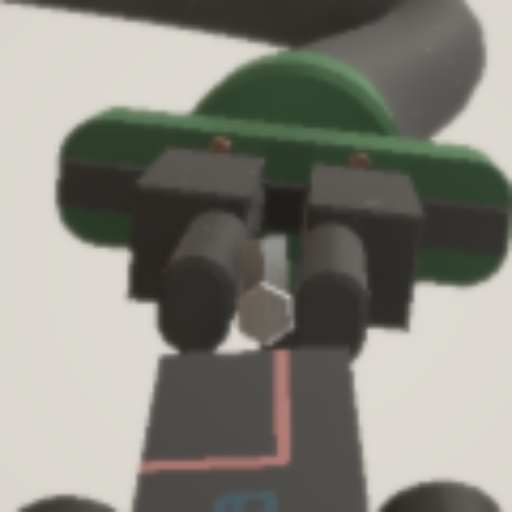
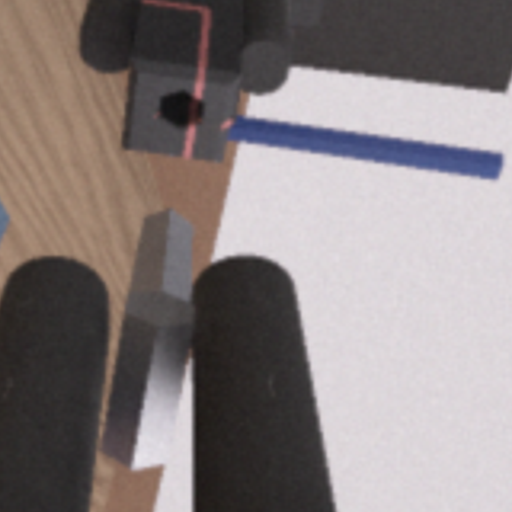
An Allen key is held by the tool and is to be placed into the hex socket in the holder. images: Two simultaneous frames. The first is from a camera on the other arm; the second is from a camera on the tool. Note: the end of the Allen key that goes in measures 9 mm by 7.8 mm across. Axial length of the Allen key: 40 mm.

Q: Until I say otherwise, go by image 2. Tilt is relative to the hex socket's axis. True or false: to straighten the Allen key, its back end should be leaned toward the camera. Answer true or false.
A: false
